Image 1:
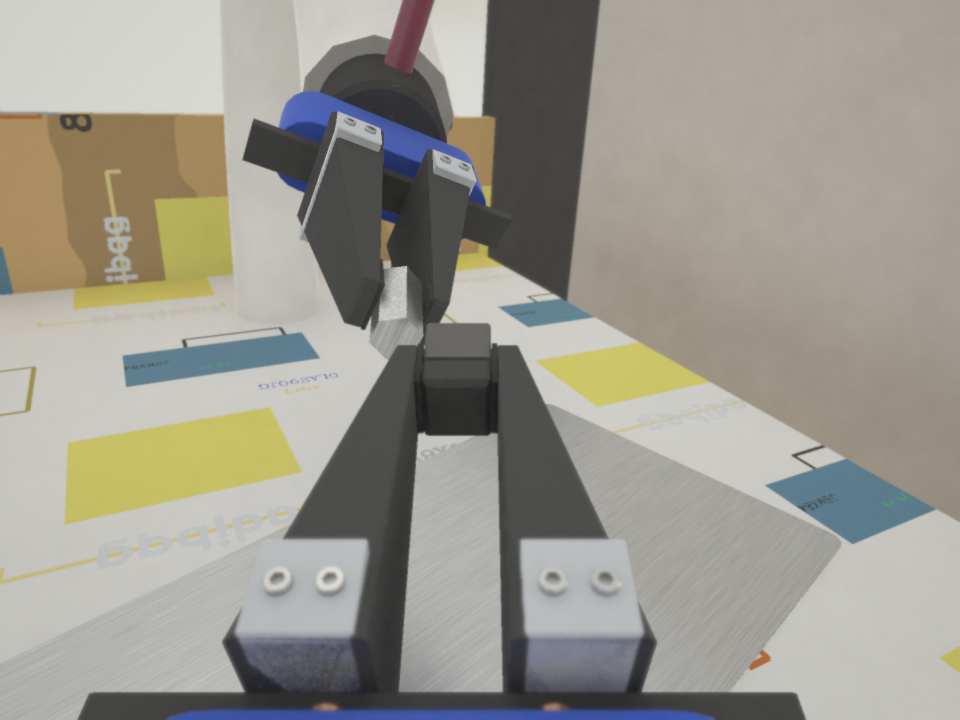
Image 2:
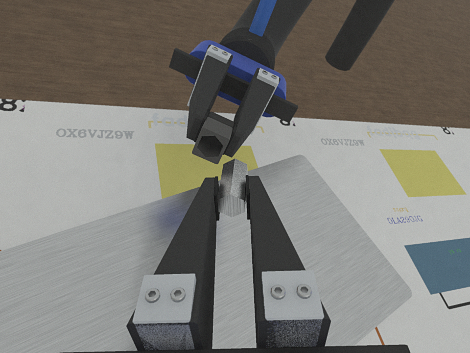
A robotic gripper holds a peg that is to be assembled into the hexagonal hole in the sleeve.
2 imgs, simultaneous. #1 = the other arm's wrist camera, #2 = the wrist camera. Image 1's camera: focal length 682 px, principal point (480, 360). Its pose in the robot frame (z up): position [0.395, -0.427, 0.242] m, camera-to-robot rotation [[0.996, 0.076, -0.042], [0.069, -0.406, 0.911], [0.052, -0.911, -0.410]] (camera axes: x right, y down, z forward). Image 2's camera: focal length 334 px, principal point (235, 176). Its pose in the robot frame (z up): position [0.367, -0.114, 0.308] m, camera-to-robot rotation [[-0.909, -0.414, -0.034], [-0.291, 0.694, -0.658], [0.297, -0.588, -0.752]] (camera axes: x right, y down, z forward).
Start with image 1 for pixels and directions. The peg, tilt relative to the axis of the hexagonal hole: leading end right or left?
right
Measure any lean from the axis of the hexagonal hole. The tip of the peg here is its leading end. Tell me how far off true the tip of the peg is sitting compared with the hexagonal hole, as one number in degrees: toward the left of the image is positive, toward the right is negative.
-4°
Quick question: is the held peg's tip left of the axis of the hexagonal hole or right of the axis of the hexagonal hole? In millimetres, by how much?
left, 18.3 mm
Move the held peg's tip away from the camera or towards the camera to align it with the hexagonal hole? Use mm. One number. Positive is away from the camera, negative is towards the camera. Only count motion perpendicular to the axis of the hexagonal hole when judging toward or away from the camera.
-4.5
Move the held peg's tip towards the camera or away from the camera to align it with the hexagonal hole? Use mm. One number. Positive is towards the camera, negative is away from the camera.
4.5
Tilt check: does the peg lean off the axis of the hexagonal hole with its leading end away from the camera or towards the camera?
towards
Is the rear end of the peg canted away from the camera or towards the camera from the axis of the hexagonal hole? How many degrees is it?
away, 3 deg
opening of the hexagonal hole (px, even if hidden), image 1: (459, 351)
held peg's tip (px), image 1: (396, 339)
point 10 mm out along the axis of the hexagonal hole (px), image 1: (460, 330)
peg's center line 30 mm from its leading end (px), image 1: (397, 287)
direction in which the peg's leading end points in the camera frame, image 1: [0.08, 0.59, -0.80]
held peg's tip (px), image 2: (235, 169)
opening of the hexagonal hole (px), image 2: (210, 146)
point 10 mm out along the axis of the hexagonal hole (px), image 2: (206, 155)
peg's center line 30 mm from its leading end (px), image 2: (231, 204)
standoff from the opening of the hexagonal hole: 8.5 mm
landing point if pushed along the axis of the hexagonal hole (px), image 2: (237, 162)
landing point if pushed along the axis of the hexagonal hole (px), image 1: (393, 357)
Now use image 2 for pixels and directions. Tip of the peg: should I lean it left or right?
Right.
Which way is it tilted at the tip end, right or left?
left
